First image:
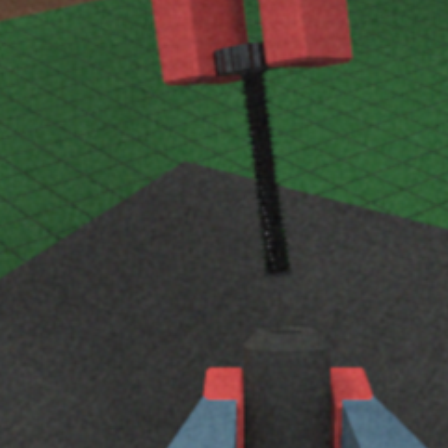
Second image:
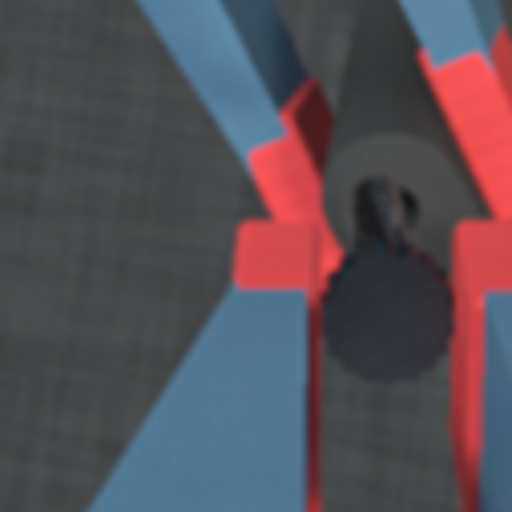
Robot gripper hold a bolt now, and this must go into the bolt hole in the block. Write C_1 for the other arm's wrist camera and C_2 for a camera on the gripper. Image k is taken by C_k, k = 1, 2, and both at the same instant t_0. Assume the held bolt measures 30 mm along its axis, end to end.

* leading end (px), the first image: (278, 275)
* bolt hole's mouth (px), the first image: (286, 331)
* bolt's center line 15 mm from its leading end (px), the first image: (263, 162)
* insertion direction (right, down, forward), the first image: [0.01, 0.99, 0.17]
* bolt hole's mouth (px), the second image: (393, 211)
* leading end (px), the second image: (376, 197)
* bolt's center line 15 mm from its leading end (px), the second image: (382, 253)
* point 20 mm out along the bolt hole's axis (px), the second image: (380, 315)
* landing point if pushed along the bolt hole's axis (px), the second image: (382, 158)
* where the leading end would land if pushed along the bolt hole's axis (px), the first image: (278, 335)

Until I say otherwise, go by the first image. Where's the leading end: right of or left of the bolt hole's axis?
left

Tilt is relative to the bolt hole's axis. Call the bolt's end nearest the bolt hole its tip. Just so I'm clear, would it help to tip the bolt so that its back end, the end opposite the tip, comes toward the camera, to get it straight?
No

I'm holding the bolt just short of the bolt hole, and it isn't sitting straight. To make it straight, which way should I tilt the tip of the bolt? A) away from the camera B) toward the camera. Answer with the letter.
B

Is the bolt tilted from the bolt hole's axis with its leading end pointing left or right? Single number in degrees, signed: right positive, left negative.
7

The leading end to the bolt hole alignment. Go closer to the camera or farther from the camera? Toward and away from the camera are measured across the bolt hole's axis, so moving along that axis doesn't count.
farther

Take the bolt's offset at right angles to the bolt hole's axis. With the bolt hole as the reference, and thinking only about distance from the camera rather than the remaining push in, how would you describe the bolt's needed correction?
Further from the camera

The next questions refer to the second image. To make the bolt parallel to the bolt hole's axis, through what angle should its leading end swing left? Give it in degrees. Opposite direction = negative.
-4

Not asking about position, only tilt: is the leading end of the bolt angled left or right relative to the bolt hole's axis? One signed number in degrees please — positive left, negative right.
4

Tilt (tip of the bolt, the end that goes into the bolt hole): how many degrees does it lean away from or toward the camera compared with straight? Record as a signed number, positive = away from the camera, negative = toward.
7°
